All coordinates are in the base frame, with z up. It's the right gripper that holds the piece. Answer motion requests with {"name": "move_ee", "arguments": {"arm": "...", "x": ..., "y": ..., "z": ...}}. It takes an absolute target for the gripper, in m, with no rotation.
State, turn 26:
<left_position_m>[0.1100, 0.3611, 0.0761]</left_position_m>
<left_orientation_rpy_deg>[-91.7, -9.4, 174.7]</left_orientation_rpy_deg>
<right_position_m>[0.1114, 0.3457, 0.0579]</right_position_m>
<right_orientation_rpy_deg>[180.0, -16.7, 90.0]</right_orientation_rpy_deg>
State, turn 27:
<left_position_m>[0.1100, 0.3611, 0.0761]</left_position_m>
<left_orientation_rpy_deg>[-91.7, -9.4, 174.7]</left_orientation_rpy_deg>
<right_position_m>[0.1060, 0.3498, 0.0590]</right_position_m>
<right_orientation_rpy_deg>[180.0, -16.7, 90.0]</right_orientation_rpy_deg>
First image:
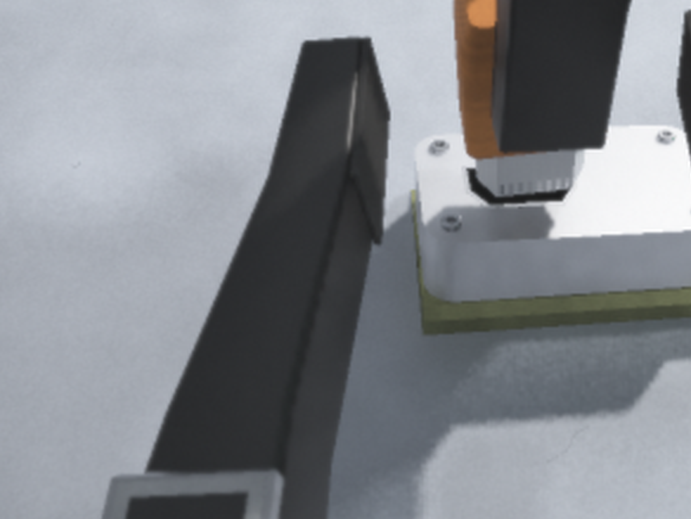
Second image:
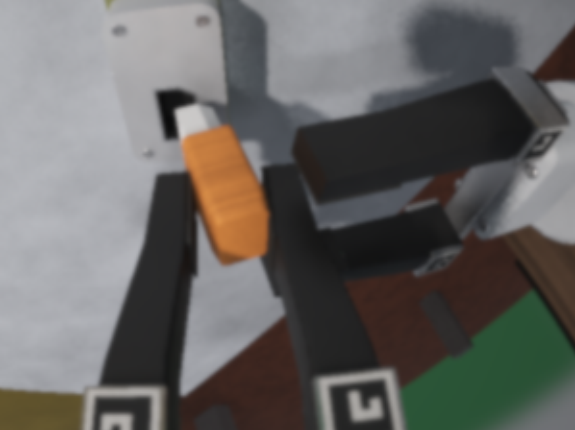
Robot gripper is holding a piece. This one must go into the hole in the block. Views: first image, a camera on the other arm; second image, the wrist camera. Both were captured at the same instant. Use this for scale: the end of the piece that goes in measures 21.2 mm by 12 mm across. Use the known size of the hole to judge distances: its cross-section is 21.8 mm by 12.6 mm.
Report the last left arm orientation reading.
[-91.7, -9.4, 174.7]
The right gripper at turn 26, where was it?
[0.1114, 0.3457, 0.0579]
